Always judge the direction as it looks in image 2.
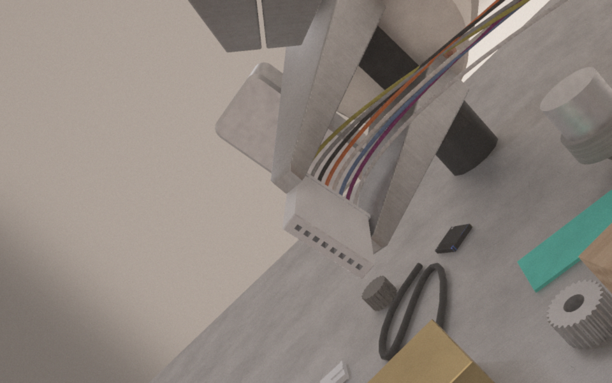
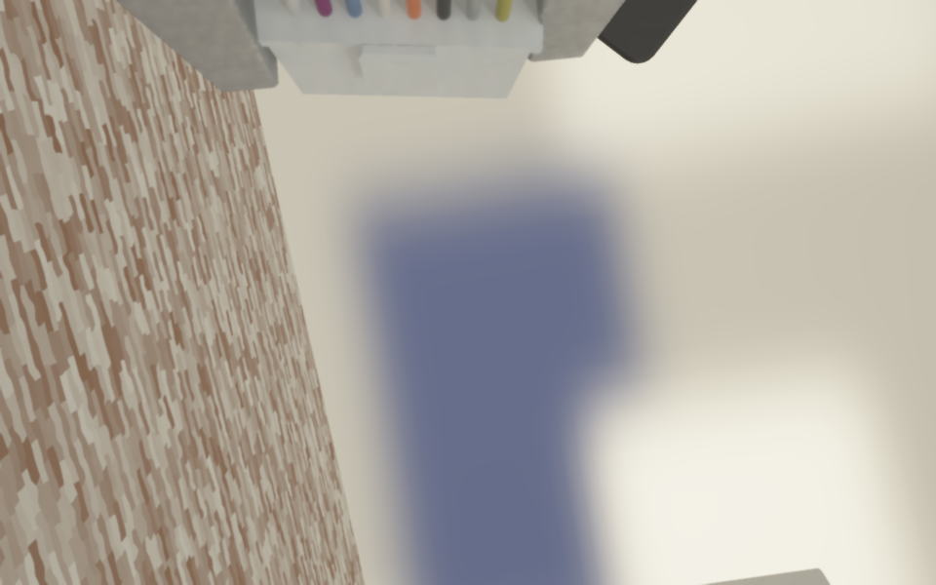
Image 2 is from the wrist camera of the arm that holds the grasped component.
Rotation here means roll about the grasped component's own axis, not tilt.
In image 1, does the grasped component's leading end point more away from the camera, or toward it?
toward
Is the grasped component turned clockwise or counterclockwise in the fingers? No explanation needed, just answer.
clockwise
